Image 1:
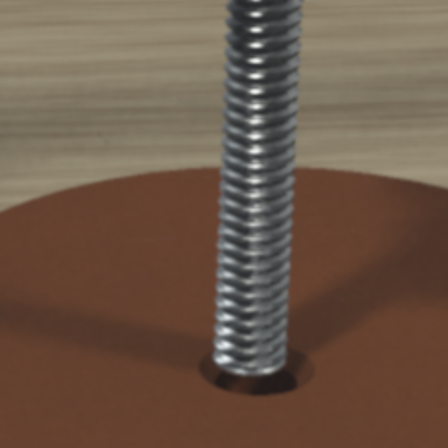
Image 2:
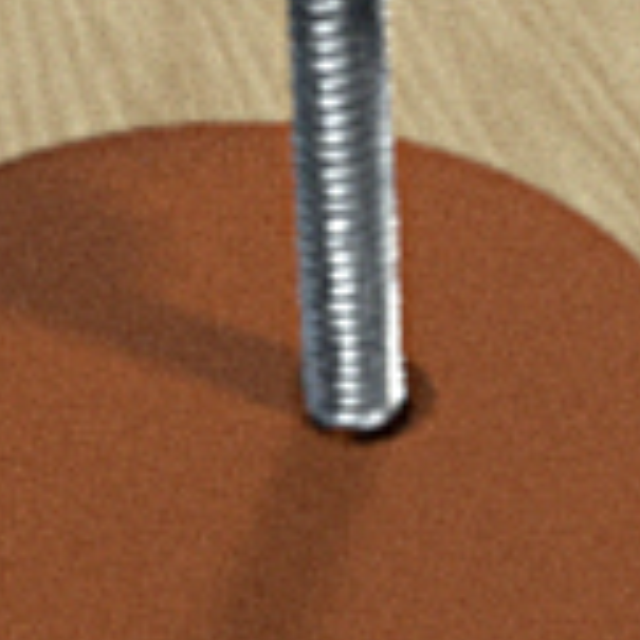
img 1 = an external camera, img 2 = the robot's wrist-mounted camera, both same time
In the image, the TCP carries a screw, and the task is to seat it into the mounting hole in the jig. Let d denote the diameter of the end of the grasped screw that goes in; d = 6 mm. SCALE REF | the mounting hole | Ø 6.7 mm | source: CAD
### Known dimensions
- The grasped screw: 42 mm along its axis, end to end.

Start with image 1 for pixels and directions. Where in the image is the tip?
(249, 362)
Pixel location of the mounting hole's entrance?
(256, 368)
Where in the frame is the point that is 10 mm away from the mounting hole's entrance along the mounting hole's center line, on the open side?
(259, 255)
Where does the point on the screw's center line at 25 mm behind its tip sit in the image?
(261, 70)
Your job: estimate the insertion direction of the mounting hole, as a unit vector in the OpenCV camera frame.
[0.01, 0.88, 0.48]
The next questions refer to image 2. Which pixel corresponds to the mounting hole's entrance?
(361, 394)
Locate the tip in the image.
(351, 399)
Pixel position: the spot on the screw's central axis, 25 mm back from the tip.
(339, 63)
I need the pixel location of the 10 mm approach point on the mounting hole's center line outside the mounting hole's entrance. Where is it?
(359, 269)
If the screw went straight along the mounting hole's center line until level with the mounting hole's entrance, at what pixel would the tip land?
(351, 401)
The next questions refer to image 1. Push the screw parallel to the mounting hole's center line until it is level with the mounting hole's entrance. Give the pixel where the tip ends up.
(249, 364)
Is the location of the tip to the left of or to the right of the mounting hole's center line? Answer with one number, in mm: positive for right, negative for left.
-1
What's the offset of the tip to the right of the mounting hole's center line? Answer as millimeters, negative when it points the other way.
-1
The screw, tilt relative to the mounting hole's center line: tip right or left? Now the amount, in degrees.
left, 0.7 degrees
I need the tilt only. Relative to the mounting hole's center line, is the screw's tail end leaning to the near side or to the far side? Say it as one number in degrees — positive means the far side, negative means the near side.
+0.7
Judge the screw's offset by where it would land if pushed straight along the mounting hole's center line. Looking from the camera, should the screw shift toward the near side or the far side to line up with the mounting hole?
Near side
